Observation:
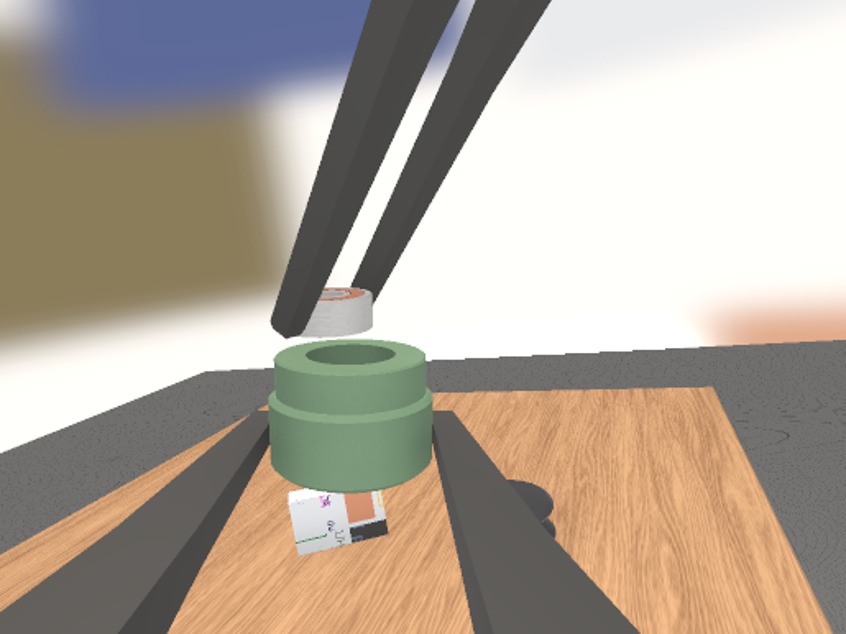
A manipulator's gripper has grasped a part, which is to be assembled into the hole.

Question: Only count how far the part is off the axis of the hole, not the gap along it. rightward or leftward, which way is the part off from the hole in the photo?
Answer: leftward
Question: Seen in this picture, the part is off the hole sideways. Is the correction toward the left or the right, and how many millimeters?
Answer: Toward the right, 4.9 mm
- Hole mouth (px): (350,353)
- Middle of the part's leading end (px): (327,326)
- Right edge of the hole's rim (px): (395,352)
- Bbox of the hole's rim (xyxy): [305, 344, 395, 364]
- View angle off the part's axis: 77°
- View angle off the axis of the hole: 77°
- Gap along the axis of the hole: 6.3 mm
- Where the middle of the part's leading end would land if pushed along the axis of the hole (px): (328,356)
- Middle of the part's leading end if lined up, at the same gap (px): (350,325)
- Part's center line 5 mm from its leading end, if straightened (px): (327,303)
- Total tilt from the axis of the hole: 3°
